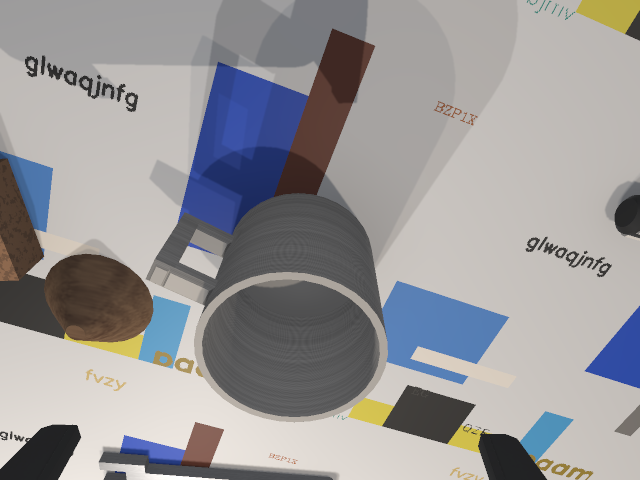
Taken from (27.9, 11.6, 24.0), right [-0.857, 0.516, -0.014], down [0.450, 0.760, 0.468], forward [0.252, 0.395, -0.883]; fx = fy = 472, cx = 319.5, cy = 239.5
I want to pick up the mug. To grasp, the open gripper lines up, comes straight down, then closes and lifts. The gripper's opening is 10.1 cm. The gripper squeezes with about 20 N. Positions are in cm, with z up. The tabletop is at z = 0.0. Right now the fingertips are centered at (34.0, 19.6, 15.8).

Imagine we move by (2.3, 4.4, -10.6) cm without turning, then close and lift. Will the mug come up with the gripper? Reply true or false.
true
